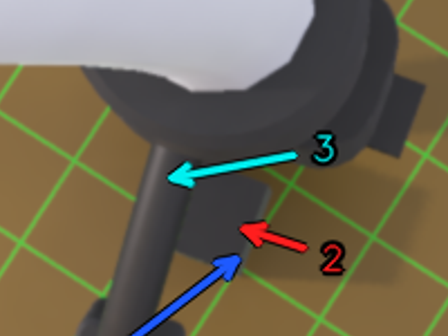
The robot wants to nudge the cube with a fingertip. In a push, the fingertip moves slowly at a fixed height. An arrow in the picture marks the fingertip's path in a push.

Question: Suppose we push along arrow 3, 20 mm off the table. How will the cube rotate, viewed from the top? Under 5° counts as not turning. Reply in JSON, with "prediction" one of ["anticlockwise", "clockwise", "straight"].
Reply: {"prediction": "anticlockwise"}
